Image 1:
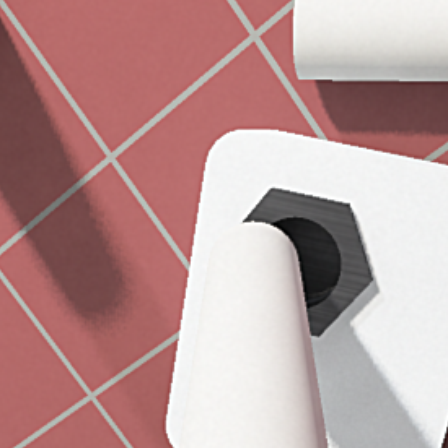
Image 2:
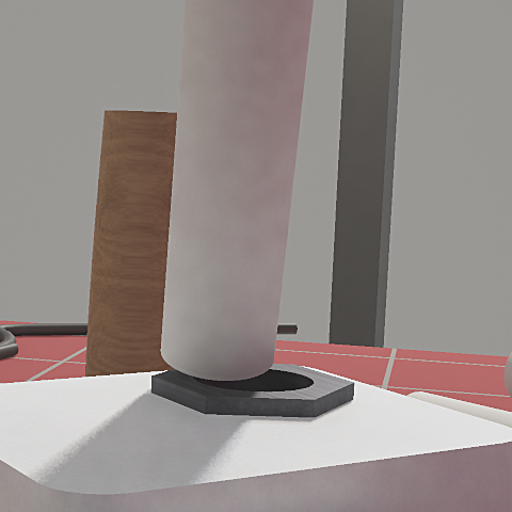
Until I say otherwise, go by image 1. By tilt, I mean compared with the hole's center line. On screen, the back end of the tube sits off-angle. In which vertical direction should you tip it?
Up
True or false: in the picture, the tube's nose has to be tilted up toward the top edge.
False
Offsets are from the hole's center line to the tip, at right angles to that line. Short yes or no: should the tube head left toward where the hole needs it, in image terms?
No
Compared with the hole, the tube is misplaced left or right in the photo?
Left
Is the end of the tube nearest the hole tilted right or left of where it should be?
left
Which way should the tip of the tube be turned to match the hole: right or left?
Right
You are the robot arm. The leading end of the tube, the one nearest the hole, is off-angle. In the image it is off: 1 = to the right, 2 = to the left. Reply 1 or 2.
2
